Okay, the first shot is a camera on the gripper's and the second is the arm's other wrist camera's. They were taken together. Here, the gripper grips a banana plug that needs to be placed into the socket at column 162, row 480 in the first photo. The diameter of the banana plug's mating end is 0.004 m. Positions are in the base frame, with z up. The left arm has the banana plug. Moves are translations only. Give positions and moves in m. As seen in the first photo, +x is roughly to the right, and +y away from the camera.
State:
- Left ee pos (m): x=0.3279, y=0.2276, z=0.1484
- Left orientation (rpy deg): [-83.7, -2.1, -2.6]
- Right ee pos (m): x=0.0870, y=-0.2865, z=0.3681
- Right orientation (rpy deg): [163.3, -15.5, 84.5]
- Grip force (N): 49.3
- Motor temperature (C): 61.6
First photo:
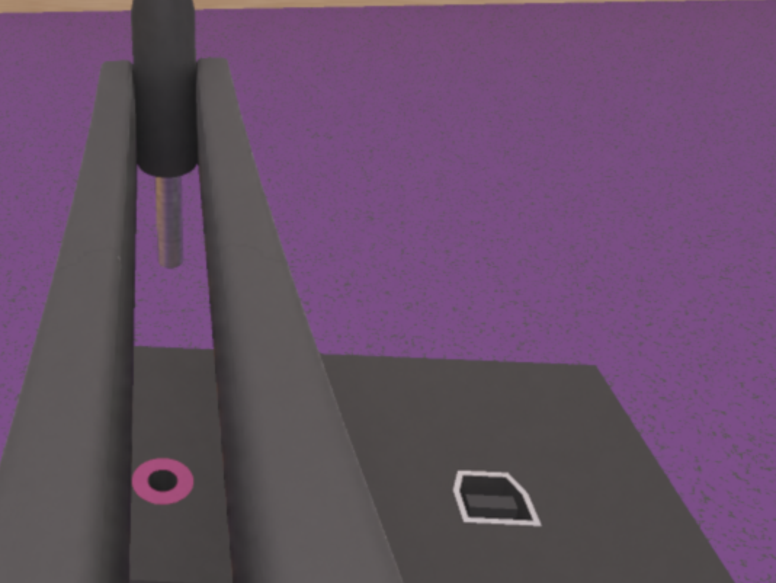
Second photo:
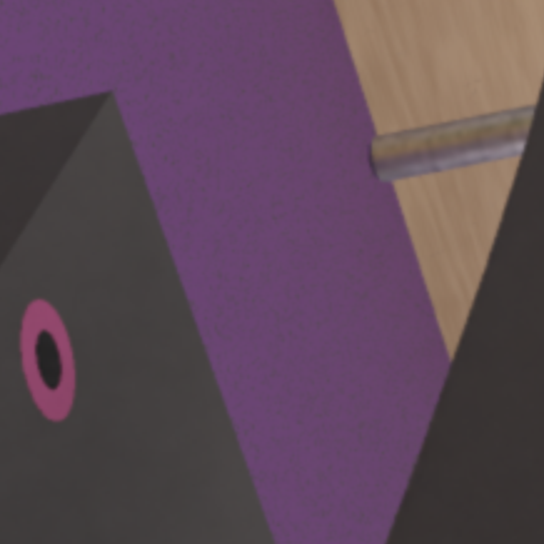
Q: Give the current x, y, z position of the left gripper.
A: x=0.3279, y=0.2276, z=0.1484
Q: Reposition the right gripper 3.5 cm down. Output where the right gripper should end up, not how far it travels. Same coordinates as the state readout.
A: x=0.0870, y=-0.2865, z=0.3331
